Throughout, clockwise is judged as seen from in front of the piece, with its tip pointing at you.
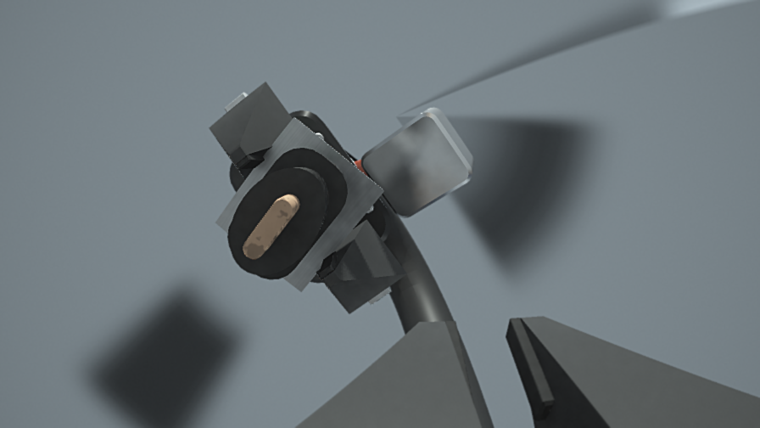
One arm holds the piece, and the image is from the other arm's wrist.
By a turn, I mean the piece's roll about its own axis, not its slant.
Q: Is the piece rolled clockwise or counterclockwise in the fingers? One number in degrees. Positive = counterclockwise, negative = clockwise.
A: 14
